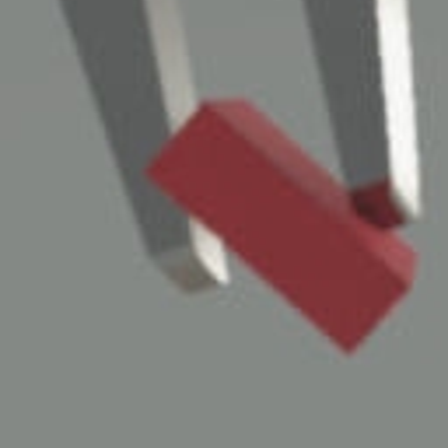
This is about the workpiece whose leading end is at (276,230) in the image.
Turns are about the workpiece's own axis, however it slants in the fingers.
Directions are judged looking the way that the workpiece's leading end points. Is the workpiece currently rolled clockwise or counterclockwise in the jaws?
Clockwise

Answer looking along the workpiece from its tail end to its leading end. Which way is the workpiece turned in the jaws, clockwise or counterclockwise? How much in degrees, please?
Clockwise, 30°

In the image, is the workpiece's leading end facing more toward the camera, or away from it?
Toward

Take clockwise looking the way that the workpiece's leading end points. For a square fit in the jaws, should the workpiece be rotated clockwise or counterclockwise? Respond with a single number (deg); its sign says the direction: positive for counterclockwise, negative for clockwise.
30
